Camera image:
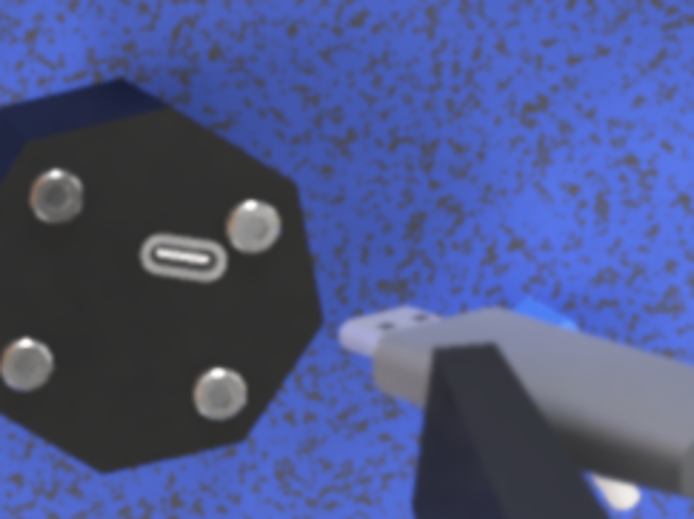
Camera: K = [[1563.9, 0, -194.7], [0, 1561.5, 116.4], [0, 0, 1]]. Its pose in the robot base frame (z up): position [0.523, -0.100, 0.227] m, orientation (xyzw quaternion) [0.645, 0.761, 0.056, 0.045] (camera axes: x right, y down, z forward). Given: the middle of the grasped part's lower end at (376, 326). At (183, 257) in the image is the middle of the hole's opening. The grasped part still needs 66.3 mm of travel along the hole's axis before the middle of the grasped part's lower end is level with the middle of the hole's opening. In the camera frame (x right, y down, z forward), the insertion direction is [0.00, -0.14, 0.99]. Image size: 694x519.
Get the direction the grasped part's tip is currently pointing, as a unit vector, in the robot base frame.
[0.07, -0.36, -0.93]
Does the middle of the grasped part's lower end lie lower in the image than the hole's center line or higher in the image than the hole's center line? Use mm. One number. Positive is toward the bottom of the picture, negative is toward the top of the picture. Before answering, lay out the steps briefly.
Tip at (376, 326), hole at (183, 257)
Gap along the axis ≈ 66.3 mm
Pushed straight in, it lands at (185, 183)
Its miss has a component of 74.4 px toward the top of the picture
Scale that way ≈ 7.67 px/mm
Offset = 74.4 / 7.67 = 9.7 mm
Final answer: -9.7
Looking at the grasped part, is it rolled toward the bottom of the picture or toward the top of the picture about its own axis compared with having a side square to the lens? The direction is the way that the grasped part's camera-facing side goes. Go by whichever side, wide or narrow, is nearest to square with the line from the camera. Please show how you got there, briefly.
Across its tip, its midline runs from (375, 312) to (376, 340)
Square to the camera, that would run from (380, 312) to (371, 340)
So it's rolled about 26° toward the bottom of the picture
Final answer: Down
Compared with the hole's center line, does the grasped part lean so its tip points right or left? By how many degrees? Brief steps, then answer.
Tip at (376, 326)
20 mm back along its center line: (568, 393)
If it were straight, that would be at (476, 402)
The difference has a component of 100.9 px right
At about 13.65 px/mm, that's 100.9 / 13.65 = 7.4 mm
Its back end leans asin(7.4 / 20) = 22° that way, so its tip points left
Final answer: Left, 22°
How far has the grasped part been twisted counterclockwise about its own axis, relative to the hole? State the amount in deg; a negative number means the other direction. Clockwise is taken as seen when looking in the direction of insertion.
15
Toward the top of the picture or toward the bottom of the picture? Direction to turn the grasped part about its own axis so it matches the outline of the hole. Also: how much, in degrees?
Up, 15°
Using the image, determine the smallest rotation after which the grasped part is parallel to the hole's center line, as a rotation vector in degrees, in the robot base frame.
[21, 4, 0]
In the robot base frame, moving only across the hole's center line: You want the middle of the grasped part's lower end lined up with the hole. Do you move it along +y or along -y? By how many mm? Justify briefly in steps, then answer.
Move right ≈ 0.1 mm, along [-0.16, 0.99, 0.00]
Move toward the bottom of the picture ≈ 9.7 mm, along [0.99, 0.16, 0.00]
y: 0.1 × 0.99 + 9.7 × 0.16 = 1.7 mm
Final answer: +y, 1.7 mm
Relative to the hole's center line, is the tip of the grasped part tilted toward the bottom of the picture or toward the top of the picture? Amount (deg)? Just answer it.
Down, 1°
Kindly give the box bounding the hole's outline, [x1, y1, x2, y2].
[149, 242, 217, 272]
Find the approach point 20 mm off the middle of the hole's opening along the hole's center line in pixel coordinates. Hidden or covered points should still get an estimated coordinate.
(226, 297)
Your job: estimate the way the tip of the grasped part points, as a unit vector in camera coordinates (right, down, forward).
[-0.37, -0.12, 0.92]
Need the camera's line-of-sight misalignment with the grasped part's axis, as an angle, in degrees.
44°
